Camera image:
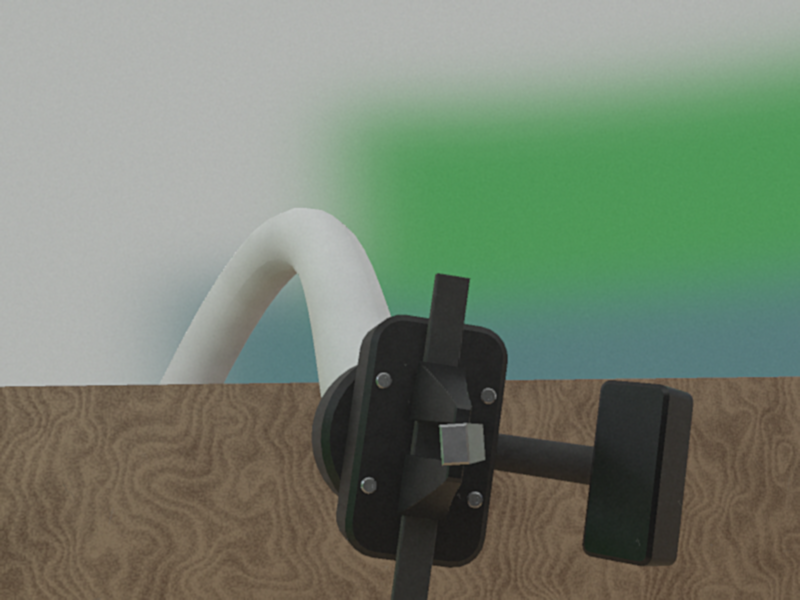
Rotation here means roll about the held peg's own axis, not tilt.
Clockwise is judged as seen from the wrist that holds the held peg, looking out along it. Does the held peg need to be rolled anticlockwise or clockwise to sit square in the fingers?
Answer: anticlockwise
